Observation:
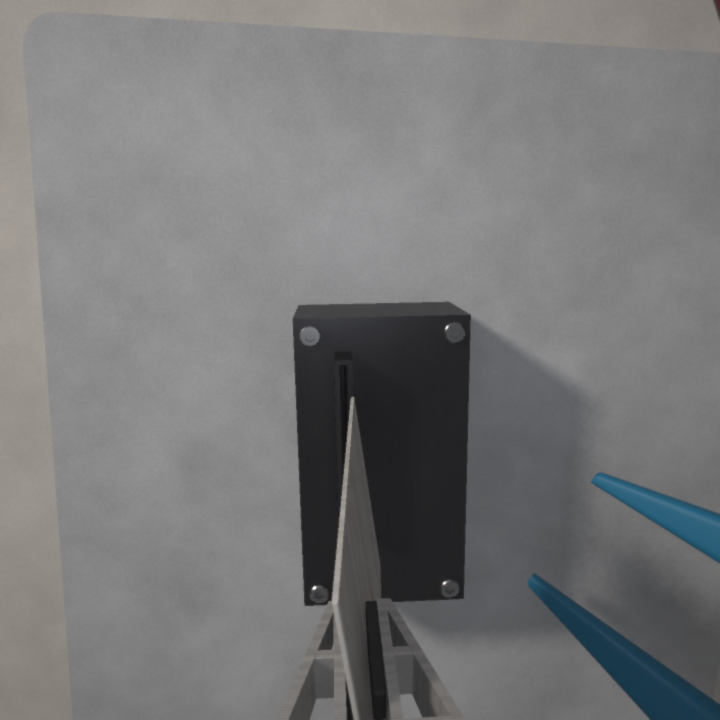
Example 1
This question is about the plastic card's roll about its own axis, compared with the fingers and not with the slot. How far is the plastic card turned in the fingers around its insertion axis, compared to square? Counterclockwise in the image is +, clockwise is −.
8°

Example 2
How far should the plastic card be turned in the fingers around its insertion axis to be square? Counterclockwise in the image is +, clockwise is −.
-8°

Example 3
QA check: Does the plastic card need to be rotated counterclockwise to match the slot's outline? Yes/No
No

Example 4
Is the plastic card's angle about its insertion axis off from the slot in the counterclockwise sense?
Yes.

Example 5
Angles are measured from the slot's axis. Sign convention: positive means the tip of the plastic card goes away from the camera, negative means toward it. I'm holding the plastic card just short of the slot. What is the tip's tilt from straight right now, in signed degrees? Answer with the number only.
-4

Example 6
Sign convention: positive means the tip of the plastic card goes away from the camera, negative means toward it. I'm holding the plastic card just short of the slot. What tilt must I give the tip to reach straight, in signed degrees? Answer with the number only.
4

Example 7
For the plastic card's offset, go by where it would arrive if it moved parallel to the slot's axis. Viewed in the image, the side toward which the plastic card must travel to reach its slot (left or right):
Left

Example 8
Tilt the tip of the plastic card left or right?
Left

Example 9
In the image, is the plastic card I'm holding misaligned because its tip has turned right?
Yes

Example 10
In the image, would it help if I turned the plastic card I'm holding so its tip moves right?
No

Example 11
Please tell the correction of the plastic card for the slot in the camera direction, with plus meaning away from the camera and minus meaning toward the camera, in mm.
-4.7 mm
